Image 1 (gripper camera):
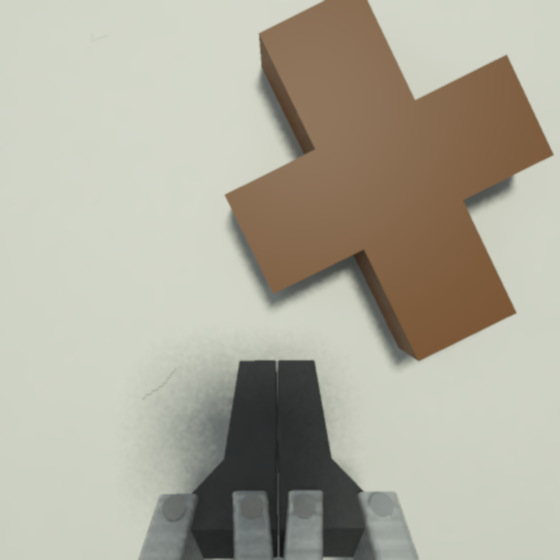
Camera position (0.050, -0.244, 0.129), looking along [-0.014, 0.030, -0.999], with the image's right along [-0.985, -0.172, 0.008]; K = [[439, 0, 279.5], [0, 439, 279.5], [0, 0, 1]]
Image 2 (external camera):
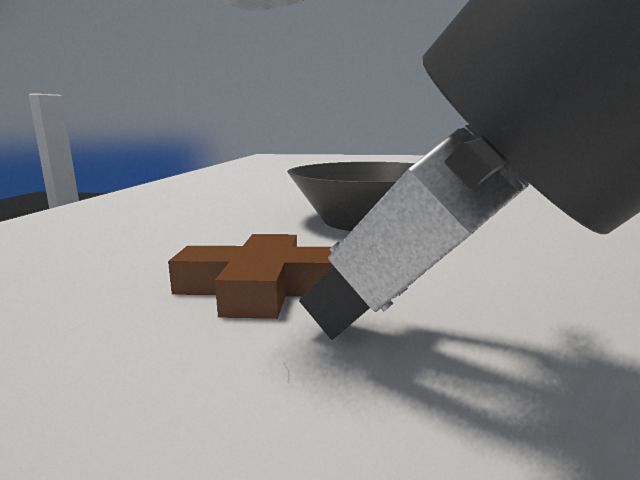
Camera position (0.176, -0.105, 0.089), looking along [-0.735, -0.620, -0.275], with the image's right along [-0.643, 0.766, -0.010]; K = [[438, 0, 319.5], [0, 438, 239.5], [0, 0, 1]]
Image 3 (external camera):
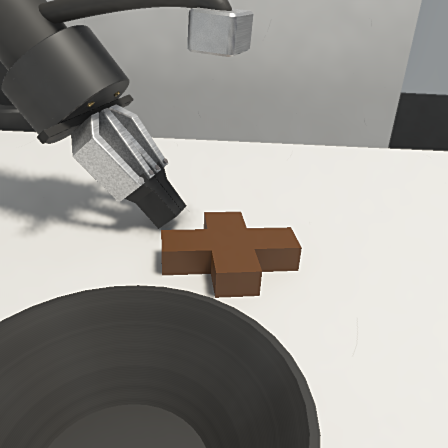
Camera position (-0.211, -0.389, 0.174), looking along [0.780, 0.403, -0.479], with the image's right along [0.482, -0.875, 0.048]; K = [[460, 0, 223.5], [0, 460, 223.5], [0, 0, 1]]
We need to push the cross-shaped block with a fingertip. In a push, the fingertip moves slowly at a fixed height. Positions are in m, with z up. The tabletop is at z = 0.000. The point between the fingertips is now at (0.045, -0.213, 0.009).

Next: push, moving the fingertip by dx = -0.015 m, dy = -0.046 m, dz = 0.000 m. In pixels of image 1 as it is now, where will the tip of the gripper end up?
(361, 227)

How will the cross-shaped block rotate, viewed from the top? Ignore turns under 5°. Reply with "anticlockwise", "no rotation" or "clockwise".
no rotation
